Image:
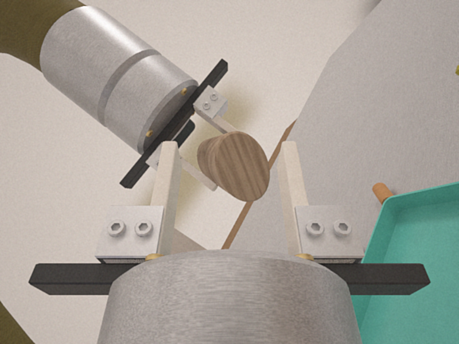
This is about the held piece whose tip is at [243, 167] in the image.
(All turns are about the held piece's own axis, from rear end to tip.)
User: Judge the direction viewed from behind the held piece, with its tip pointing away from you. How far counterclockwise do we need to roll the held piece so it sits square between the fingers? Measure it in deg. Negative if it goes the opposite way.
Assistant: -27.7
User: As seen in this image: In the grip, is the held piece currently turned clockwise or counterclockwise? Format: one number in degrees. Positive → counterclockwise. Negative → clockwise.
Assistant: -27.7
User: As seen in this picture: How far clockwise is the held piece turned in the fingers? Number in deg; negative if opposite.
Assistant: 27.7
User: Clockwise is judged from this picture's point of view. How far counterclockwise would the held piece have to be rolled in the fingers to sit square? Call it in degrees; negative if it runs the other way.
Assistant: 27.7
